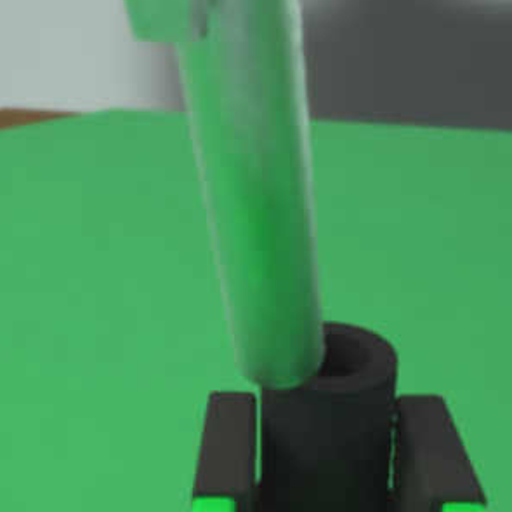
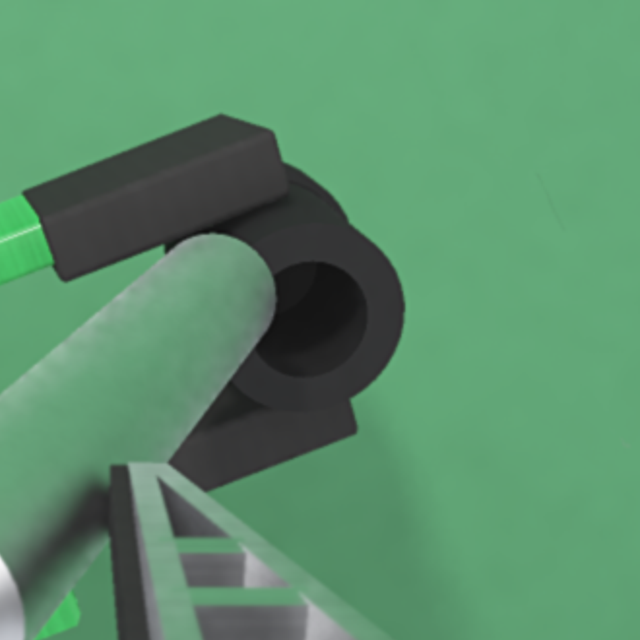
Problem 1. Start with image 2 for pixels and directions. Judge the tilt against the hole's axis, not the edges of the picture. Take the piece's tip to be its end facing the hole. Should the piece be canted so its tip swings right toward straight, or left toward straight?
Left
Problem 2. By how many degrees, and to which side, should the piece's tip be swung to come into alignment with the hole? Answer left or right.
23 degrees, left
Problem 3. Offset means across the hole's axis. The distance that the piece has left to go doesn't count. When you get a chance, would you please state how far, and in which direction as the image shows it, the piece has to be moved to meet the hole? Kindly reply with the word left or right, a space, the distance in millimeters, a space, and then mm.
right 11.9 mm
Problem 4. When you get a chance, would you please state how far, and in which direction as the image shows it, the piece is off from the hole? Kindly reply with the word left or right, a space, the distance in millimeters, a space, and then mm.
left 11.9 mm
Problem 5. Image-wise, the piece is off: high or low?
High
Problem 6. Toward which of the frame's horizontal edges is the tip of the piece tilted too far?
Toward the top edge
